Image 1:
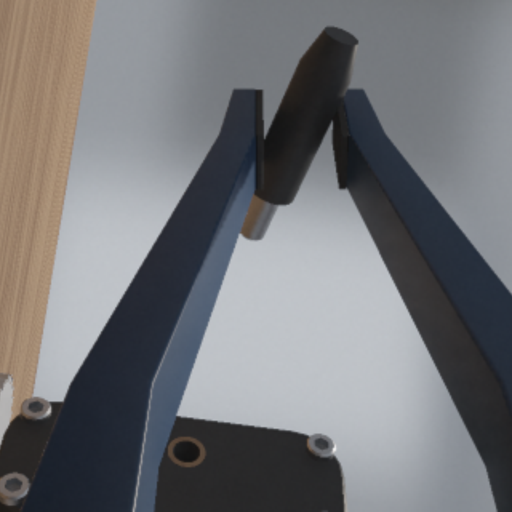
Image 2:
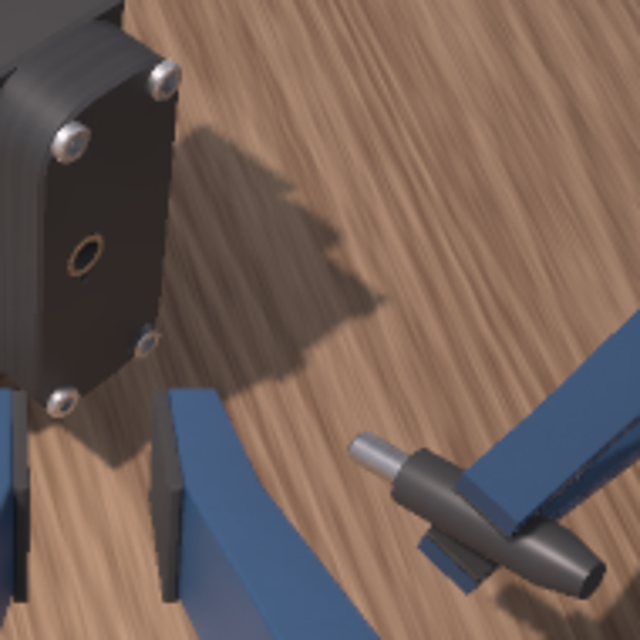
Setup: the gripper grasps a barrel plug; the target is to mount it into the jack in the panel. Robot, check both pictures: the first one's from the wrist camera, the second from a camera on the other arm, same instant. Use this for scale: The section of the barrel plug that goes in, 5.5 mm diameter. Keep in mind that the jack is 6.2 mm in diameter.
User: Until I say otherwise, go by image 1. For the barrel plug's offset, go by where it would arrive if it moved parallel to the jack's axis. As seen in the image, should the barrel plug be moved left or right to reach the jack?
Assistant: Left

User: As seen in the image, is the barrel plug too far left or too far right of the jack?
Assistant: Too far right

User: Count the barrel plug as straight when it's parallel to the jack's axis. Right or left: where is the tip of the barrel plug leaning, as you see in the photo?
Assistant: left

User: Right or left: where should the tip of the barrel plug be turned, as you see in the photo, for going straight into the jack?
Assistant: right
